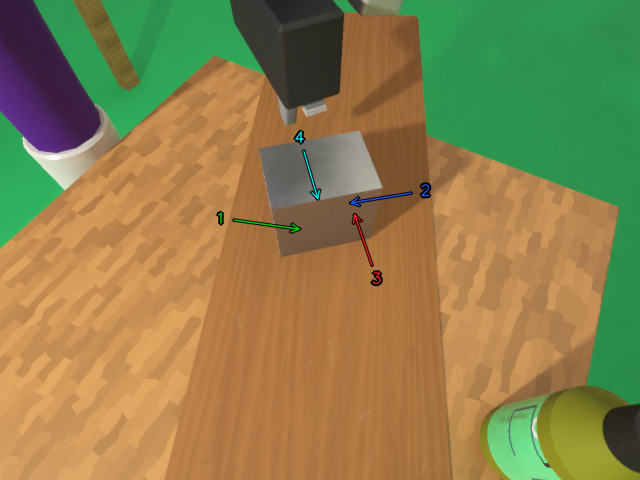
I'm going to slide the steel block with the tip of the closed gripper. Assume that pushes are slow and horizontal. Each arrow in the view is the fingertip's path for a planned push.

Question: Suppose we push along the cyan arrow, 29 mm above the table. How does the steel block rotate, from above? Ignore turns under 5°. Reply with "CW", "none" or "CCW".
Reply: none
